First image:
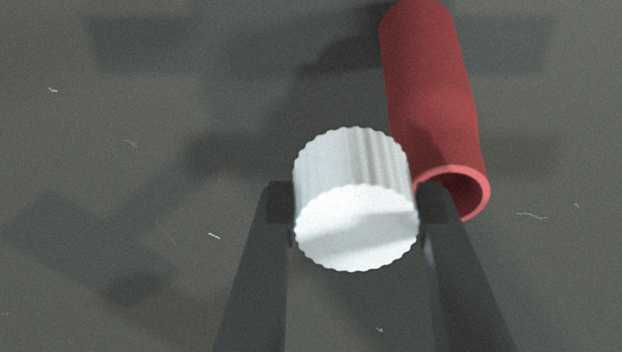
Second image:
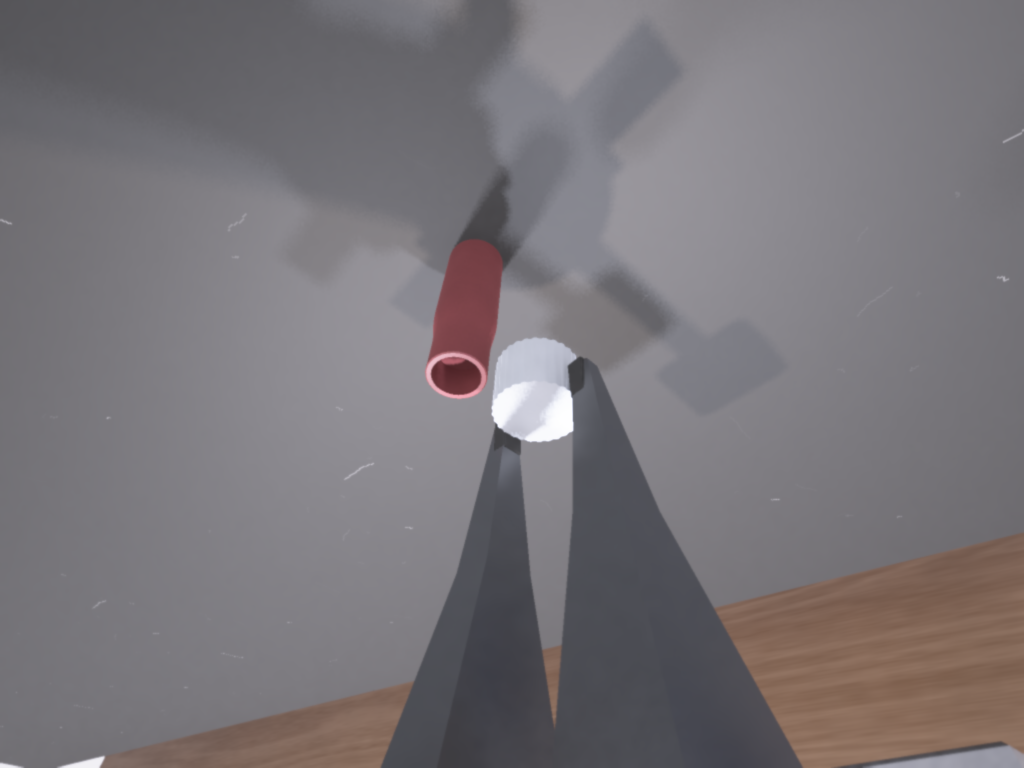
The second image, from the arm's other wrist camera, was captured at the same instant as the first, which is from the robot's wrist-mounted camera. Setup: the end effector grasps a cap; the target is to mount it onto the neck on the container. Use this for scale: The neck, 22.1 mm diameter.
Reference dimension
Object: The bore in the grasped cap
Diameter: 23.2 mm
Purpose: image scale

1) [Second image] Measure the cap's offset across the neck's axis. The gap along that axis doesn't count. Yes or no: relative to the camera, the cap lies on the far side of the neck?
No
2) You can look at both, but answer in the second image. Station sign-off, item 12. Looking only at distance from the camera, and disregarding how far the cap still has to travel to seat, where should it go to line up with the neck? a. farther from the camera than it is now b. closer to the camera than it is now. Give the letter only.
a
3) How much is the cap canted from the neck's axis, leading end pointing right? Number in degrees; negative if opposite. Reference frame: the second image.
+0.5
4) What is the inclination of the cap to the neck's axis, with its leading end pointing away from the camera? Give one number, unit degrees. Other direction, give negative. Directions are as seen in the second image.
-2.8
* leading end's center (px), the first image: (350, 171)
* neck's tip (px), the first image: (447, 197)
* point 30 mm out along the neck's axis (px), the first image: (465, 290)
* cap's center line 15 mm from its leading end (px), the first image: (355, 216)
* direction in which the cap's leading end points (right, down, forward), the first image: [-0.04, -0.67, 0.74]
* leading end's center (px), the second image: (537, 369)
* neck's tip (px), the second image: (456, 376)
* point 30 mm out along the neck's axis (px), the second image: (445, 440)
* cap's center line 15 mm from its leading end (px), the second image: (537, 402)
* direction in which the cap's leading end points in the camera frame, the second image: [0.05, -0.70, 0.71]
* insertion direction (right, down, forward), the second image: [0.03, -0.67, 0.74]
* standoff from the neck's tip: 6.0 mm
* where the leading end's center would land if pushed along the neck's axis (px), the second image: (537, 358)
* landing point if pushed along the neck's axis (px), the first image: (349, 155)
